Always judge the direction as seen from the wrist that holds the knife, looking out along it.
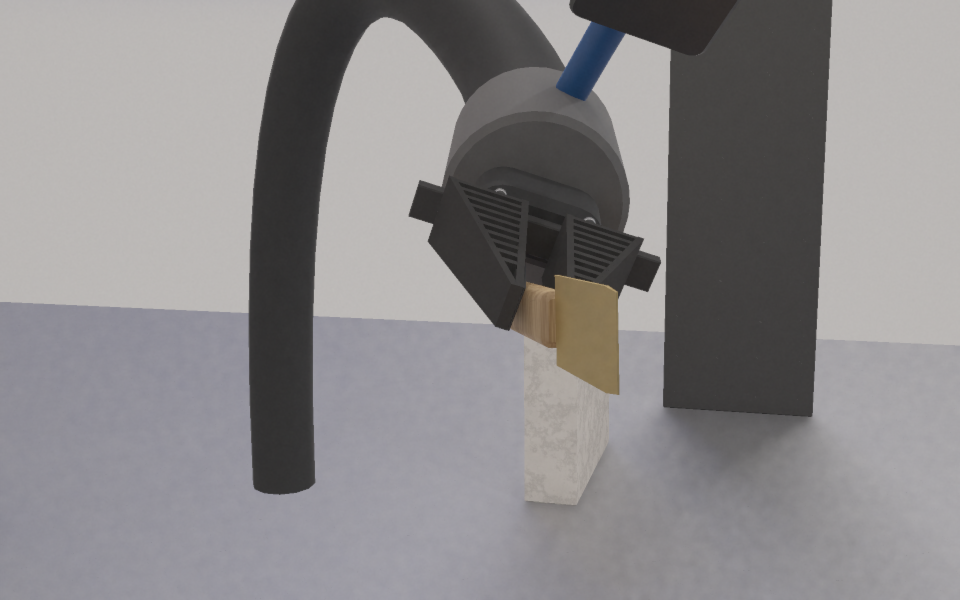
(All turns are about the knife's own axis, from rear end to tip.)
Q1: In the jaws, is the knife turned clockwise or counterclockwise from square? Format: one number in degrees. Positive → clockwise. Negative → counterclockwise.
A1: +19
